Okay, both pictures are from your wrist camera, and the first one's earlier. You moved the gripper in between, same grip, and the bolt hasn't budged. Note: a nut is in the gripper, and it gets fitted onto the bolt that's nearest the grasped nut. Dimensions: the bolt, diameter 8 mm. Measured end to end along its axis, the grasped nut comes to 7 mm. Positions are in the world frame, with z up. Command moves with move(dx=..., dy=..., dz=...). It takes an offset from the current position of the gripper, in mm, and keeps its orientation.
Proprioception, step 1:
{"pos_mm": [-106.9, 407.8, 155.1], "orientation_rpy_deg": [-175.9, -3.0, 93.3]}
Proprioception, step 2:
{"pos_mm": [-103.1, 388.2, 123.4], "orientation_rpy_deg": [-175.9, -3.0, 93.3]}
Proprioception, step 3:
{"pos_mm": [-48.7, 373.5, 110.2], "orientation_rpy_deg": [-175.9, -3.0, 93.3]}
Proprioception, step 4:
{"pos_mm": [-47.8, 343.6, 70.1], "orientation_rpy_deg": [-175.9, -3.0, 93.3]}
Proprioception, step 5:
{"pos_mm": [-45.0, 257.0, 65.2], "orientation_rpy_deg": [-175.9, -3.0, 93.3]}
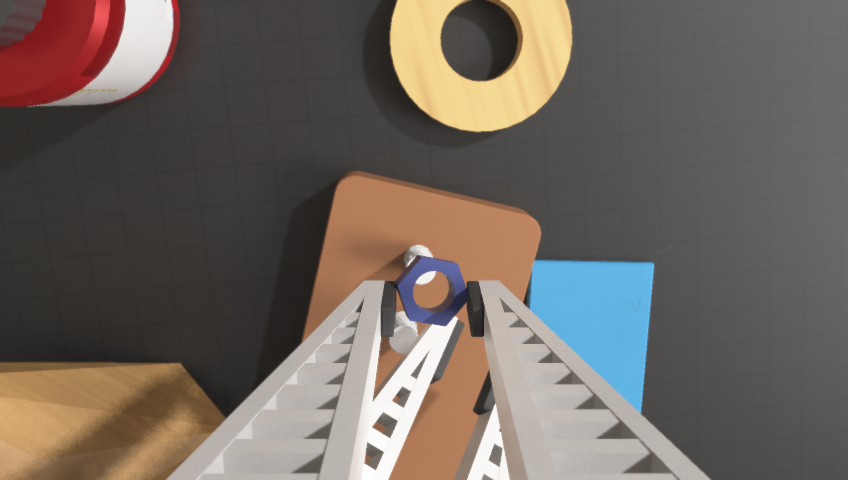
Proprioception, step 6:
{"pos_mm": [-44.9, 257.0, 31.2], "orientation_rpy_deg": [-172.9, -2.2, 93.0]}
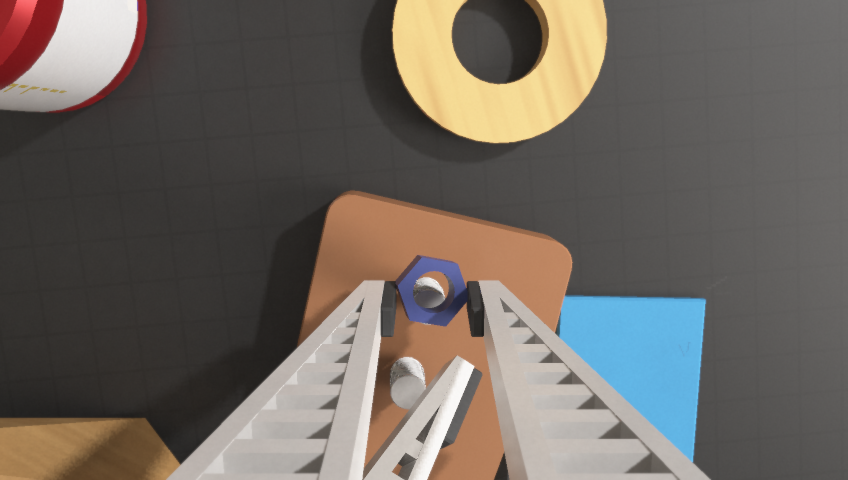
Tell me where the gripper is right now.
[-44.9, 257.0, 31.2]

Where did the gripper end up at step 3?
[-48.7, 373.5, 110.2]
